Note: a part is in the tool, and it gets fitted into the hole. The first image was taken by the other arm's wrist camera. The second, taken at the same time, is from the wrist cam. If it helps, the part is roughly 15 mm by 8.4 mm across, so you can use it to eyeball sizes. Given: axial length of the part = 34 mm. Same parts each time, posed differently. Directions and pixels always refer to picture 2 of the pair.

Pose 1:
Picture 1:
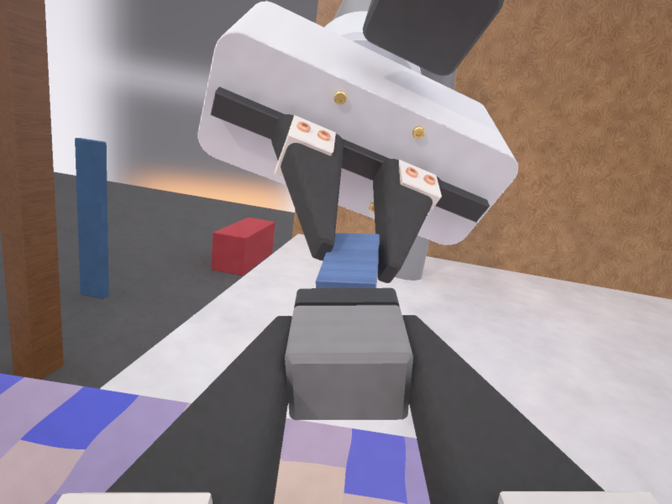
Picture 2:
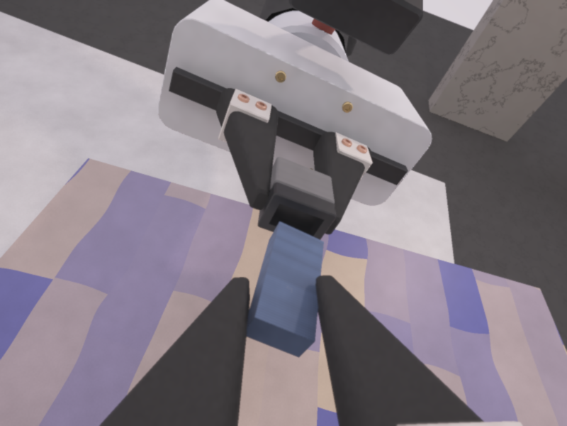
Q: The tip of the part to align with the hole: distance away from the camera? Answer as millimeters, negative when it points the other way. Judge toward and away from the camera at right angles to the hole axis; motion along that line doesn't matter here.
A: -0.1

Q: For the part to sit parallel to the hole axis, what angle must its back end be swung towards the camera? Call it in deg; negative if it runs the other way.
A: -2

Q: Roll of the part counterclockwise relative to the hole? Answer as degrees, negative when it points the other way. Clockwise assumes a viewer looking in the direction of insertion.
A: -1

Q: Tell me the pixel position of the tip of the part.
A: [296, 240]

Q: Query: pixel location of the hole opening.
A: [296, 221]

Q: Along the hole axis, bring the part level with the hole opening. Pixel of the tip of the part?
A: [296, 222]

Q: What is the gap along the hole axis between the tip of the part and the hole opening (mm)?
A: 8.7

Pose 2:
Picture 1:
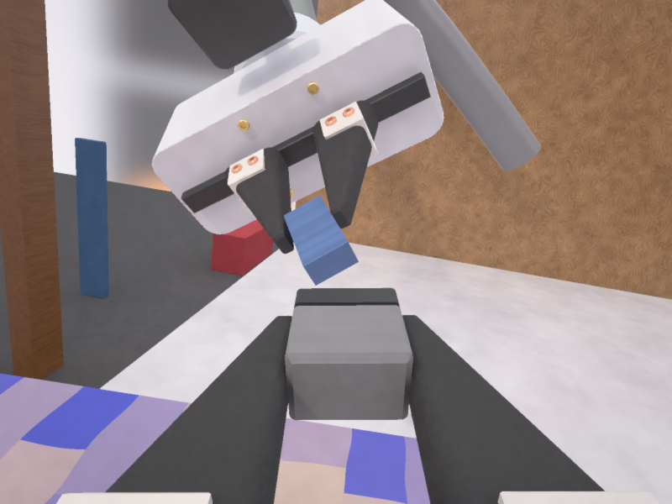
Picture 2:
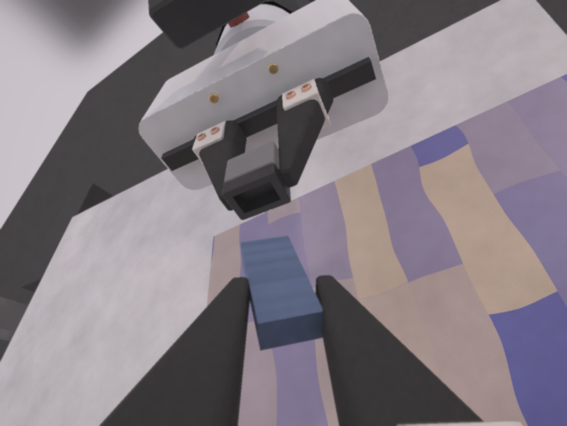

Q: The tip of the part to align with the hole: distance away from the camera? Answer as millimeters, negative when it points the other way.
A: 1.6

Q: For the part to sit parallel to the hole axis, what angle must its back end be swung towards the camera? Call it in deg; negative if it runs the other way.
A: -15

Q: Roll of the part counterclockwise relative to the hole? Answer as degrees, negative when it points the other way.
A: -25

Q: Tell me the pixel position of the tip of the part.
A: [265, 250]

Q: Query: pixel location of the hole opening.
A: [256, 198]

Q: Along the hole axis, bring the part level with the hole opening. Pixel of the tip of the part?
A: [265, 195]

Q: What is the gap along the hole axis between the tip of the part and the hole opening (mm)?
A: 27.9

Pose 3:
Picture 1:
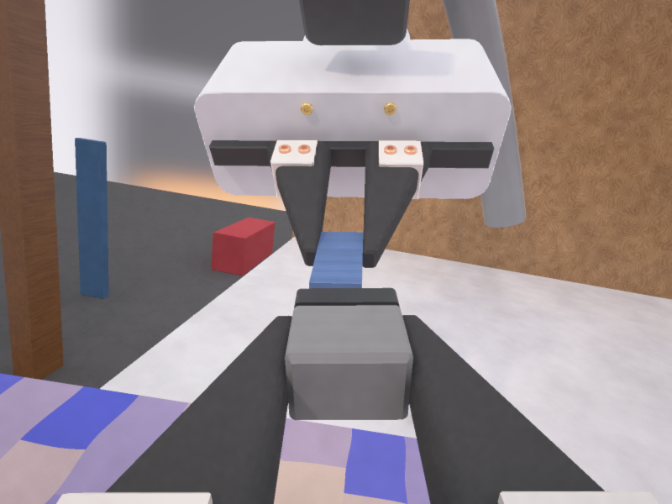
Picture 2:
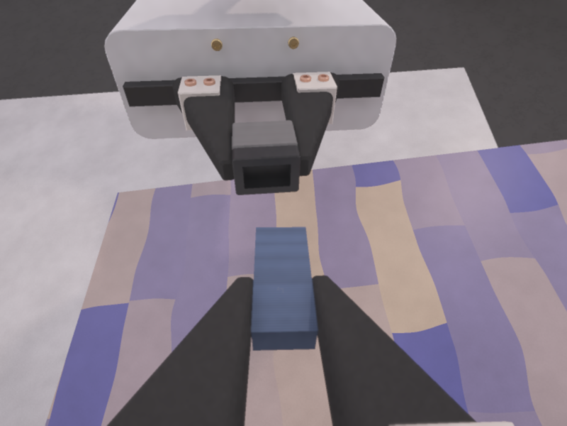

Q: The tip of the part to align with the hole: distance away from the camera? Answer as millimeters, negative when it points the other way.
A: -7.1

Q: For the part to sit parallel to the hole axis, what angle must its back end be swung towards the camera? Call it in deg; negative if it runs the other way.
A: -4

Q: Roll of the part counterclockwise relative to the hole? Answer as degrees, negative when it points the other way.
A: -1

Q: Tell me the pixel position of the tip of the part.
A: [280, 237]

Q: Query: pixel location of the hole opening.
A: [267, 176]

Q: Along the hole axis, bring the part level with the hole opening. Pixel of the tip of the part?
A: [275, 191]

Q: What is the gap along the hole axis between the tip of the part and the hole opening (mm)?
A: 21.1
